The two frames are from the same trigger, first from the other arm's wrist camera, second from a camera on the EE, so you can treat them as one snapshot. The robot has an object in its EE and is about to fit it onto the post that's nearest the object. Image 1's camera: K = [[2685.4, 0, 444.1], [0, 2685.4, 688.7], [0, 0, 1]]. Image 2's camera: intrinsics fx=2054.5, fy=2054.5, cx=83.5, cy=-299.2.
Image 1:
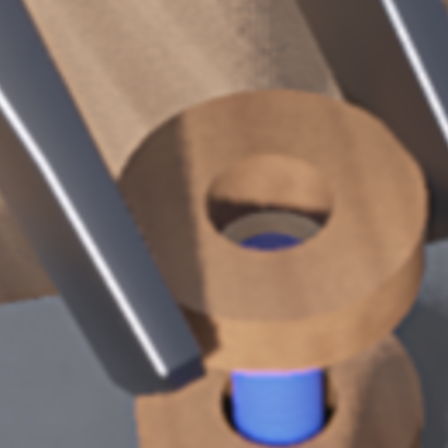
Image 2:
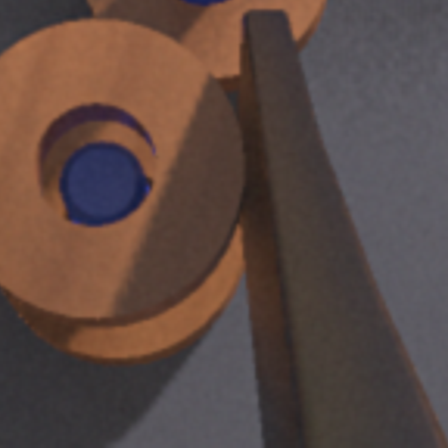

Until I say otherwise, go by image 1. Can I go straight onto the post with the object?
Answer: Yes. It's lined up and straight, so push it straight on.

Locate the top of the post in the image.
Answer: [271, 260]

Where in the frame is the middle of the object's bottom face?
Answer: [272, 258]

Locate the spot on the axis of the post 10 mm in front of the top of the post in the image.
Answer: [265, 151]

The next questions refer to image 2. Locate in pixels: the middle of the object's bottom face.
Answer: [100, 180]

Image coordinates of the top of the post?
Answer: [102, 182]

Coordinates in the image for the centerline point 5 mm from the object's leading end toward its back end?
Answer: [95, 165]

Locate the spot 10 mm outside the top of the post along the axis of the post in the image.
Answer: [90, 151]

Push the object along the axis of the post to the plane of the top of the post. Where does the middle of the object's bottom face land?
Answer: [100, 180]

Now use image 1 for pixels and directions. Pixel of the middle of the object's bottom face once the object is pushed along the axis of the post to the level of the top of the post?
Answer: [273, 260]
